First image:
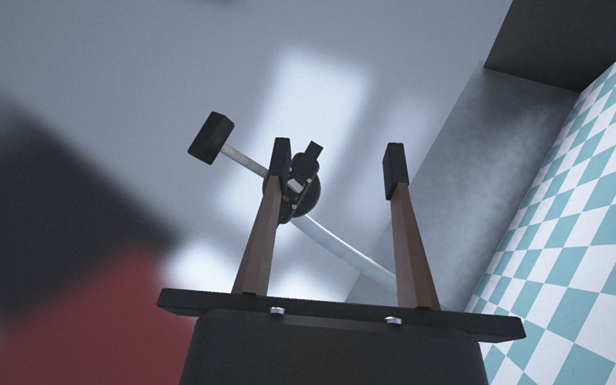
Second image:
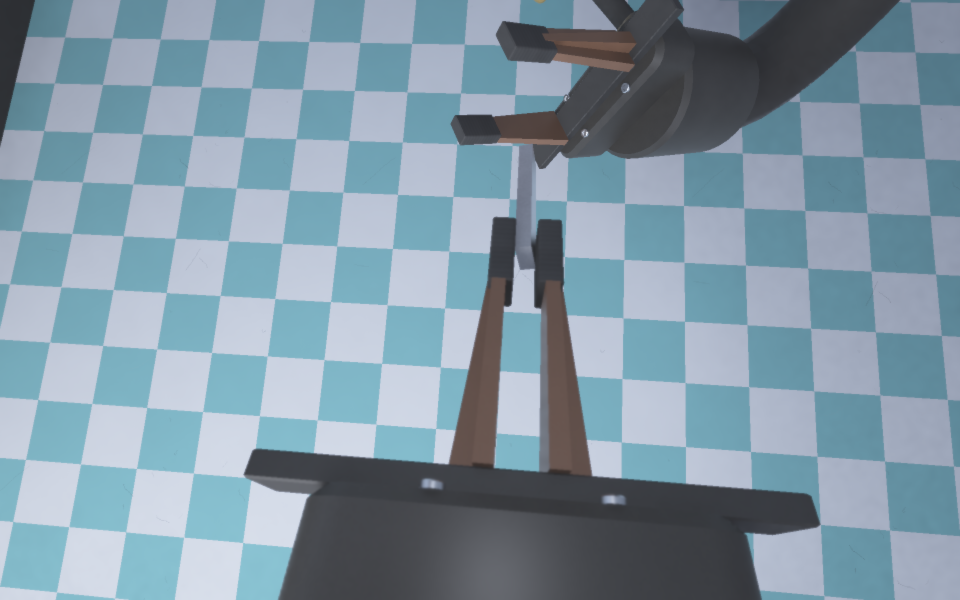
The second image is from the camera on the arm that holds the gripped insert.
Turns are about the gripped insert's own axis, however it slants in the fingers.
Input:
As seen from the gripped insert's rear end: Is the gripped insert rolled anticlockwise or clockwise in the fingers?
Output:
Anticlockwise

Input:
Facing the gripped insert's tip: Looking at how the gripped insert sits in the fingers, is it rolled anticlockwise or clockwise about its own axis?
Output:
Clockwise

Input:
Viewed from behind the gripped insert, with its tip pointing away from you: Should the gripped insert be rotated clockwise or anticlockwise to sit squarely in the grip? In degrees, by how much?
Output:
Clockwise, 13°
